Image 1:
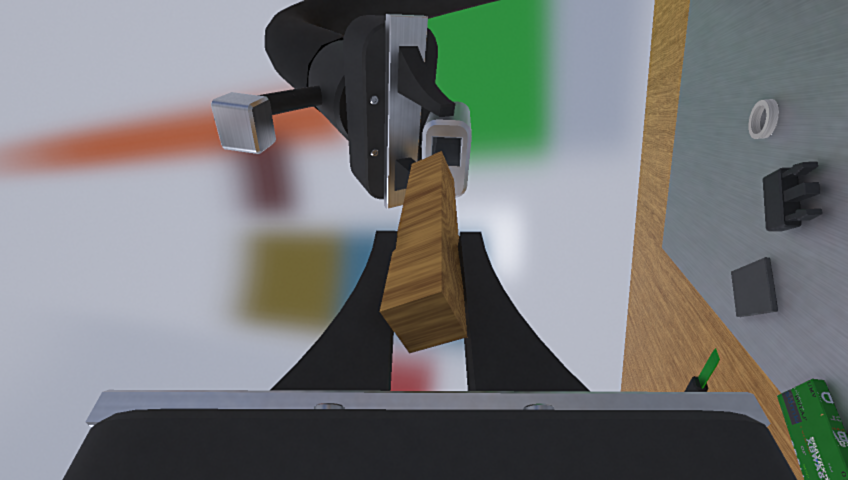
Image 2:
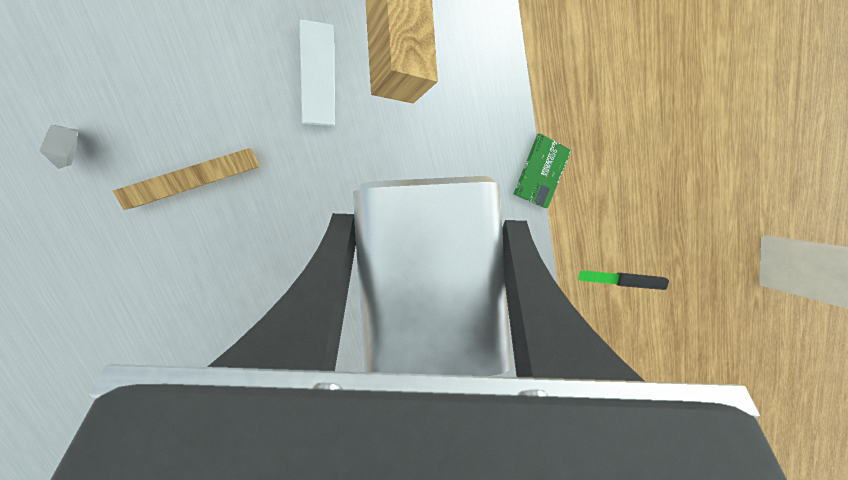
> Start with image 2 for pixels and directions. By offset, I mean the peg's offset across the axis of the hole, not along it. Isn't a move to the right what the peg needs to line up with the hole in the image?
No
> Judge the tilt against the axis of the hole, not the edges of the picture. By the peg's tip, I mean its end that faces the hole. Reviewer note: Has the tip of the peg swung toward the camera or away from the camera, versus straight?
The tip has swung 3° toward the camera.
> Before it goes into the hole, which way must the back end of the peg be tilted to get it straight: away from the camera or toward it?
The back end must be tilted 3° toward the camera.
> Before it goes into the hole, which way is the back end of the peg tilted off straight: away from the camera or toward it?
The back end is tilted 3° away from the camera.
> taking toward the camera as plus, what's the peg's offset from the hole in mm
+4.8 mm
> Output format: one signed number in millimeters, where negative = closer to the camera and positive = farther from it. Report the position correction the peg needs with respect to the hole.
4.8
